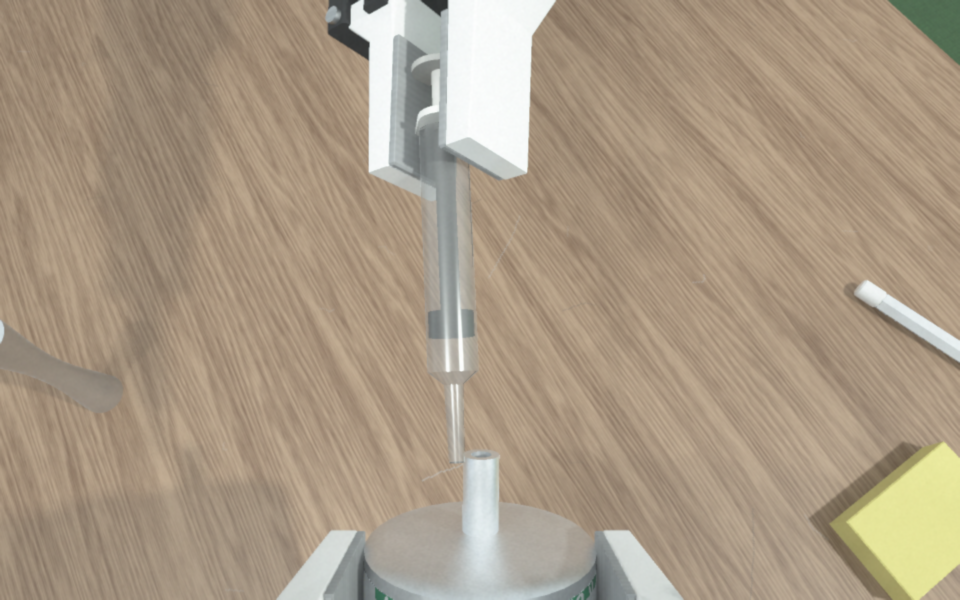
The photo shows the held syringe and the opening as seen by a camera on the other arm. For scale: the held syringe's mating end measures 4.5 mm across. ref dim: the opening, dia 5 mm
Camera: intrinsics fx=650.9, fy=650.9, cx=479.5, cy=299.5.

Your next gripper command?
Tilt the held syringe's rear end 3° right and 11° towards the camera, pivoting on its tip. Move the held syringe 5.7 mm right and 9.0 mm away from the camera. Then push it straight in.
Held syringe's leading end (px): (456, 462)
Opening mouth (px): (481, 454)
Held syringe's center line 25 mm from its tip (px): (452, 353)
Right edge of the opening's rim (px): (491, 454)
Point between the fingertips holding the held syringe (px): (447, 172)
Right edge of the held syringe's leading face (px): (464, 462)
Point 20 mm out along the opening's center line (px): (482, 372)
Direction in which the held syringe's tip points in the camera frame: [0.05, 0.99, -0.13]
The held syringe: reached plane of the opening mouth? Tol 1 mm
Yes
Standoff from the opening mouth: 0.8 mm
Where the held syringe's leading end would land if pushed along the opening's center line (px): (456, 465)
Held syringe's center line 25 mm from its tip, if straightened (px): (457, 354)
